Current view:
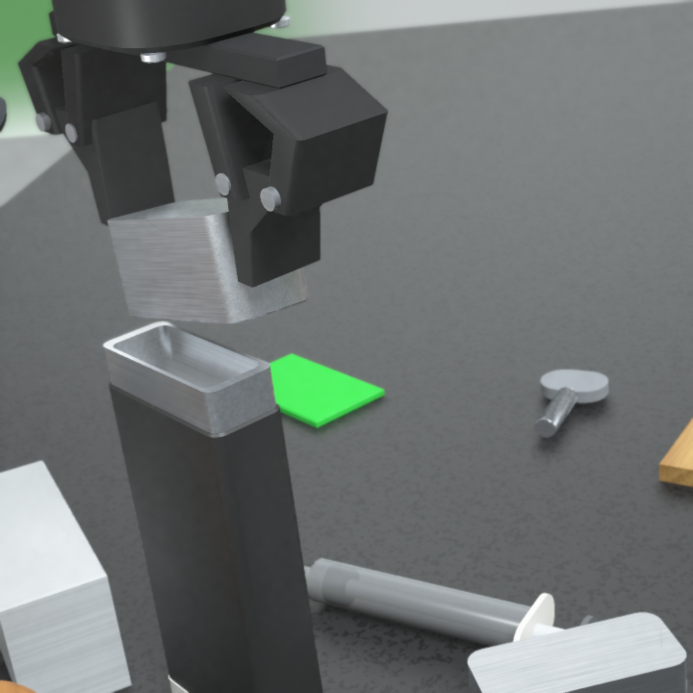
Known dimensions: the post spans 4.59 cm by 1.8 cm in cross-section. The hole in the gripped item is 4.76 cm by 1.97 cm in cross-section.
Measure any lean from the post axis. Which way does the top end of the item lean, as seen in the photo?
Left
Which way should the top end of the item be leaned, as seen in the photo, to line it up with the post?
Right
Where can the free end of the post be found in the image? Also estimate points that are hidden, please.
(183, 354)
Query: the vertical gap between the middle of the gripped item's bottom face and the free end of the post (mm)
8.0
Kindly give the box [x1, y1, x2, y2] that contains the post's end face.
[99, 319, 275, 394]
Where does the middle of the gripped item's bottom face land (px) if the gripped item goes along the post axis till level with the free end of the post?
(221, 338)
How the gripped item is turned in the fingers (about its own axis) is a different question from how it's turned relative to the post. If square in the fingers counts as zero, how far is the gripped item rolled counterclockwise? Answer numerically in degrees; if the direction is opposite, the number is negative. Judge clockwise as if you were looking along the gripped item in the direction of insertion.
0
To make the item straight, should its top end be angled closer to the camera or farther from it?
It should be angled closer to the camera.
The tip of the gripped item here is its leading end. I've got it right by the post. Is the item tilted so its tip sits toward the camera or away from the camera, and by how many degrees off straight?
Tip toward the camera, 11°
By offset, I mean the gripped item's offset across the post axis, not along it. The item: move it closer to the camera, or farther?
Closer
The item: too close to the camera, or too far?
Too far
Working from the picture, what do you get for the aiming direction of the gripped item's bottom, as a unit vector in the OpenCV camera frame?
[0.19, 0.96, 0.22]
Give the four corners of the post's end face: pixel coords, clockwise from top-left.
(99, 344), (162, 319), (275, 365), (208, 394)
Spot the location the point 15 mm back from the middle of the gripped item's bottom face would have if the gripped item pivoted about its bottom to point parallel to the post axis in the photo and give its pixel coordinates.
(205, 246)
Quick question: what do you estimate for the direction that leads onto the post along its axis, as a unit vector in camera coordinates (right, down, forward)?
[0.11, 0.91, 0.40]
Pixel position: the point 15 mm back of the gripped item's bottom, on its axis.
(202, 244)
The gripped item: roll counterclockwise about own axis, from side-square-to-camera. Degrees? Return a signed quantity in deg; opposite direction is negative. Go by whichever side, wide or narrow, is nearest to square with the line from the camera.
+31
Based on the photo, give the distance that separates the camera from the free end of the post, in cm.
29.5 cm
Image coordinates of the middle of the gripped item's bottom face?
(216, 307)
